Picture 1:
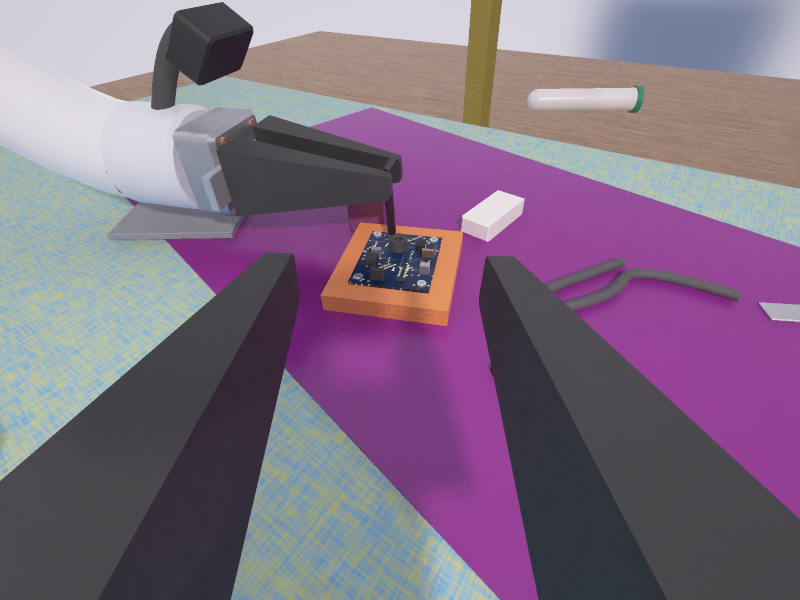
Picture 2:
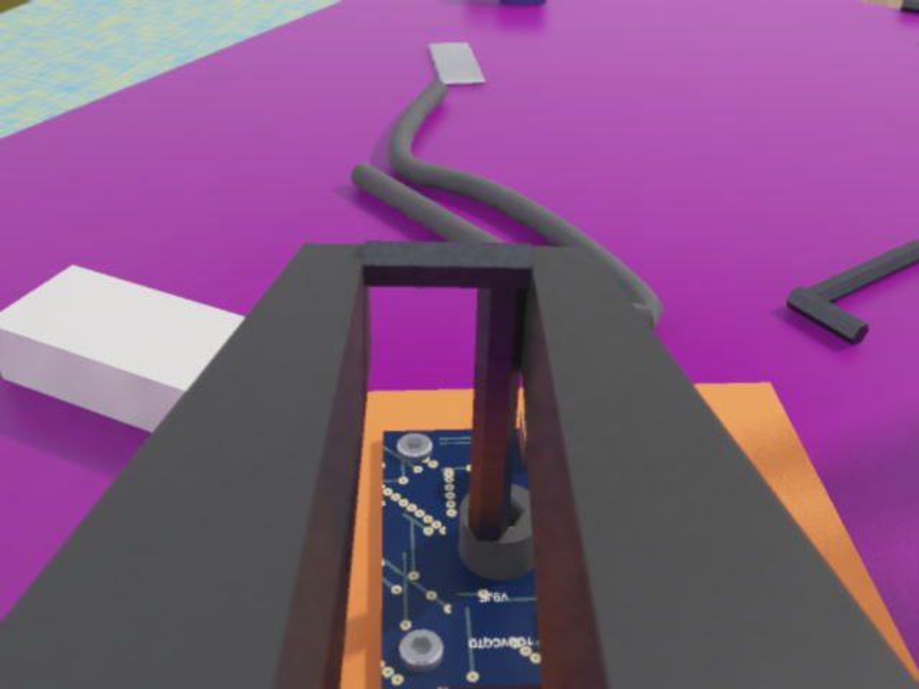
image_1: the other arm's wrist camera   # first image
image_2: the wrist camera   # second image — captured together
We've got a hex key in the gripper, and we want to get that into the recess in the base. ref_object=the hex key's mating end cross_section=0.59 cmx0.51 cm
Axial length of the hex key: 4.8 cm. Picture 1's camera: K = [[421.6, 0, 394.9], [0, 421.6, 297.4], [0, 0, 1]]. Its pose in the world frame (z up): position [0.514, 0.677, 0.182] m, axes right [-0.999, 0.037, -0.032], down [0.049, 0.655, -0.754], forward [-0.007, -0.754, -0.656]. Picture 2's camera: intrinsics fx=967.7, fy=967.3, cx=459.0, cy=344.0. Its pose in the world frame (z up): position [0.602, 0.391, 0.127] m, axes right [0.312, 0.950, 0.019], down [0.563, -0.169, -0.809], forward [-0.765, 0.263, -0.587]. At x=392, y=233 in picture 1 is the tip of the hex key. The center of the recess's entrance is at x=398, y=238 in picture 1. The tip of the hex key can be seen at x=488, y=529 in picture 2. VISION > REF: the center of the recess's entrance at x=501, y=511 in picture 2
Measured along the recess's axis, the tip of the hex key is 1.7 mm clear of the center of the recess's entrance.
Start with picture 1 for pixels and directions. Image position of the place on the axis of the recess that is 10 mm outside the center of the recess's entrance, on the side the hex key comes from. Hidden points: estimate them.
x=398, y=225

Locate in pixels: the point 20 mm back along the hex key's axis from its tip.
x=389, y=207

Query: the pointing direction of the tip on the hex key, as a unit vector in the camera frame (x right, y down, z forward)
[0.07, 0.76, 0.65]

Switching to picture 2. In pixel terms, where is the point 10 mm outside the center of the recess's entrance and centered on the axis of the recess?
x=504, y=462

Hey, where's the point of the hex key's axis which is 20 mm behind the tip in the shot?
x=494, y=427

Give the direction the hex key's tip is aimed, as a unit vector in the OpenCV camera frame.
[-0.02, 0.78, 0.62]

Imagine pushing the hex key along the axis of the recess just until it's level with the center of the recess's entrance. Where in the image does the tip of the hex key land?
x=487, y=537

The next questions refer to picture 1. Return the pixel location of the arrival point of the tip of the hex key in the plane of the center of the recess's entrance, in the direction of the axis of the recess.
x=392, y=235

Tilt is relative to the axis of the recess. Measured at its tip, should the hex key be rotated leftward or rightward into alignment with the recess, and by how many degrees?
Leftward, 2°

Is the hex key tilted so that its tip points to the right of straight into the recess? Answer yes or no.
yes

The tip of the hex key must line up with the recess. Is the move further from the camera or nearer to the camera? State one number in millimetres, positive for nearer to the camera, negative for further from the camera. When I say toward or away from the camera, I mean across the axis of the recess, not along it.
+3.6

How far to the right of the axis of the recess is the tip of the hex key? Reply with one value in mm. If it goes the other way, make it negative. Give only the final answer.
-4.3

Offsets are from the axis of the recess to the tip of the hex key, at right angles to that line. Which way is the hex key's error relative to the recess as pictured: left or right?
Left

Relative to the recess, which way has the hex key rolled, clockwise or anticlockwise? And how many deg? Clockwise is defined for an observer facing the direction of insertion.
Clockwise, 3 deg

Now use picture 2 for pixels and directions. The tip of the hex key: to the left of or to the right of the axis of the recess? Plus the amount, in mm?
Left, 1.8 mm
